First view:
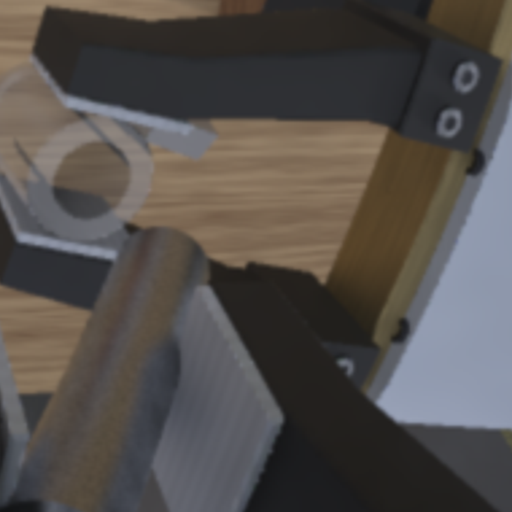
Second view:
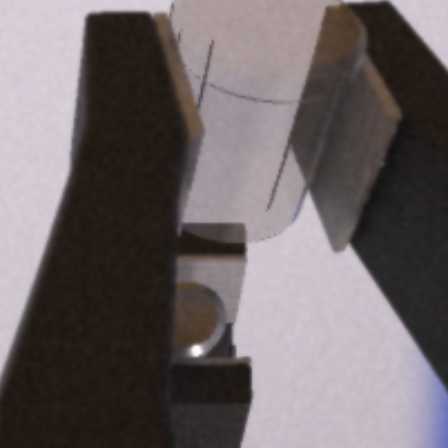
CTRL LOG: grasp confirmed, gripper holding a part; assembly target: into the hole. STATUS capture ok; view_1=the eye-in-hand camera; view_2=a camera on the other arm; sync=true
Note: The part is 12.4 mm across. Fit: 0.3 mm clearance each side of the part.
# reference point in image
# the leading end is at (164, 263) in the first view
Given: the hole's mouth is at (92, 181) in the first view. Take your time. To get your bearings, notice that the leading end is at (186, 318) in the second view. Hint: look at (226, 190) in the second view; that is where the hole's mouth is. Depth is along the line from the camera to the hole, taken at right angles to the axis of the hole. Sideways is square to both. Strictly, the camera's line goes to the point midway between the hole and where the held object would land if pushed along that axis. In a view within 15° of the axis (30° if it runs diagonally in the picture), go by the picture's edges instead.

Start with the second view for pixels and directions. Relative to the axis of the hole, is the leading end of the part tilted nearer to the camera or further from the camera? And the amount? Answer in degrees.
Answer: 33° nearer

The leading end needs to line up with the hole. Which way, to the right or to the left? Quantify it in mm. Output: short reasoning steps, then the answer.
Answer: Leading end at (186, 318), hole at (226, 190)
Gap along the axis ≈ 28.0 mm
Pushed straight in, it lands at (226, 190)
Its miss has a component of 0.4 px to the left
Scale that way ≈ 7.39 px/mm
Offset = 0.4 / 7.39 = 0.1 mm
Answer: 0.1 mm right
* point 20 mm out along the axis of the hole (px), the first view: (140, 237)
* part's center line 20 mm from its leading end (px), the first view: (132, 351)
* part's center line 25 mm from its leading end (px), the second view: (180, 333)
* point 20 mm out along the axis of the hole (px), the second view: (198, 285)
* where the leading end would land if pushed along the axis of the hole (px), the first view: (93, 180)
